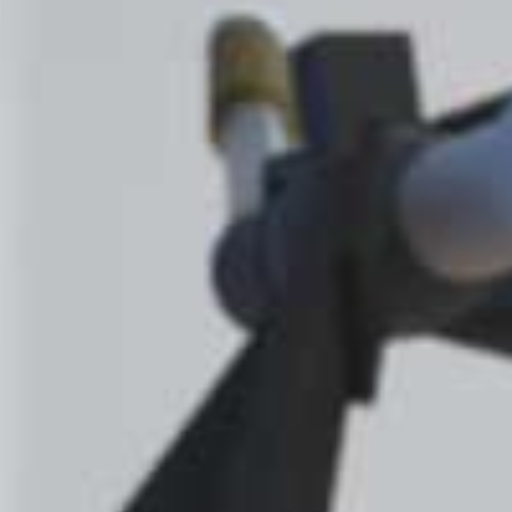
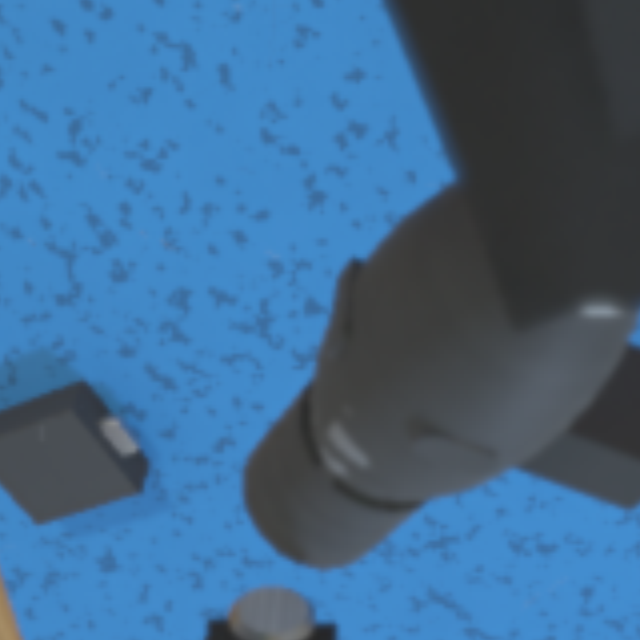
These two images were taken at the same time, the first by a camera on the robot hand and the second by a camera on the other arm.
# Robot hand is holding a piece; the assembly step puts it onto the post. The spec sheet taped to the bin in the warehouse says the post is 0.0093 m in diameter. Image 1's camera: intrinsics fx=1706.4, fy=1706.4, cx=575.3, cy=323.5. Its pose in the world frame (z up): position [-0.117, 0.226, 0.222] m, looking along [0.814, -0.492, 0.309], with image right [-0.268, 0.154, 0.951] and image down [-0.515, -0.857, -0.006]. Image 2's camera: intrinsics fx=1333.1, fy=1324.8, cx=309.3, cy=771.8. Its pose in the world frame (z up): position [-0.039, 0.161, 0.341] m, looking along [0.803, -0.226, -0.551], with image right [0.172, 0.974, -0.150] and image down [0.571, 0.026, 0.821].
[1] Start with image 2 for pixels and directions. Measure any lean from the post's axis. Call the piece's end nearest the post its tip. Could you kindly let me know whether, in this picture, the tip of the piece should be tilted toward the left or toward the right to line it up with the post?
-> The tip should be tilted toward the right.
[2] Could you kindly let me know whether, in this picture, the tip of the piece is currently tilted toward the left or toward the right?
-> The tip is tilted toward the left.
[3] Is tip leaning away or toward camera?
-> away
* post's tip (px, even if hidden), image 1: [265, 263]
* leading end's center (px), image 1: [271, 274]
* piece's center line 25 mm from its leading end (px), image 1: [368, 242]
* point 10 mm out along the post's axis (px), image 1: [268, 291]
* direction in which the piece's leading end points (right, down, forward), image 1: [-0.53, 0.10, 0.84]
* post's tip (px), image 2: [272, 609]
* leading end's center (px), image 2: [312, 498]
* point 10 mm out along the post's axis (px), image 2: [272, 536]
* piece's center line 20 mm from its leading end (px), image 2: [409, 400]
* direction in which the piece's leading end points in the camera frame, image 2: [-0.40, 0.22, 0.89]
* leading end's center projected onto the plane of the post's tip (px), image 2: [309, 614]
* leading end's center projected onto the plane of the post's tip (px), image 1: [267, 233]
